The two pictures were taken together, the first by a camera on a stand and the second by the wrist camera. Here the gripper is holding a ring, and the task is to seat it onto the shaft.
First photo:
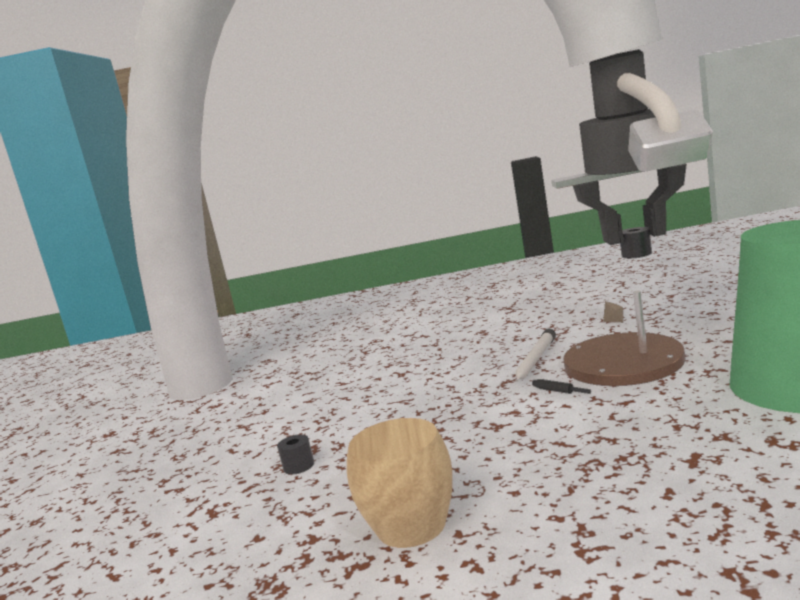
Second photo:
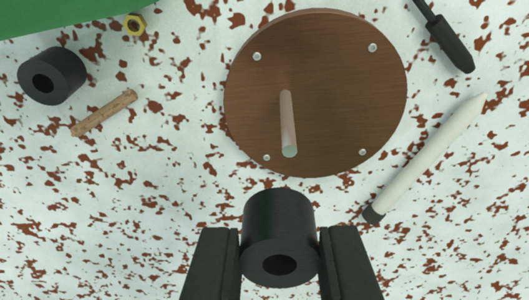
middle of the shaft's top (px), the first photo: (636, 291)
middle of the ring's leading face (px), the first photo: (636, 255)
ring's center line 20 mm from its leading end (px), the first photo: (634, 231)
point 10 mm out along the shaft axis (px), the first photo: (635, 280)
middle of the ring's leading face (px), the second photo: (278, 212)
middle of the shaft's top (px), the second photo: (289, 151)
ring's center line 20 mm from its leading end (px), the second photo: (279, 261)
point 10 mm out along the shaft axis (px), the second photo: (290, 165)
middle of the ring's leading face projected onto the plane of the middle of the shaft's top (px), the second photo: (277, 162)
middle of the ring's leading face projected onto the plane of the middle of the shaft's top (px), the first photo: (640, 288)
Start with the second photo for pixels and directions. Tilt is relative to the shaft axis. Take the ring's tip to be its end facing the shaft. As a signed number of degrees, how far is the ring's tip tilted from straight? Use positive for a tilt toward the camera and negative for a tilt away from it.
+2°
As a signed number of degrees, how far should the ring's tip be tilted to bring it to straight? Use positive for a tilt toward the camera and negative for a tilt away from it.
-2°
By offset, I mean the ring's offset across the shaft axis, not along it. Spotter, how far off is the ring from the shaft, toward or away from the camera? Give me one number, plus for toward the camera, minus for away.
-5.5 mm
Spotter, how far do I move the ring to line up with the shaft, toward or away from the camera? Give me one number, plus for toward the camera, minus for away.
+5.5 mm
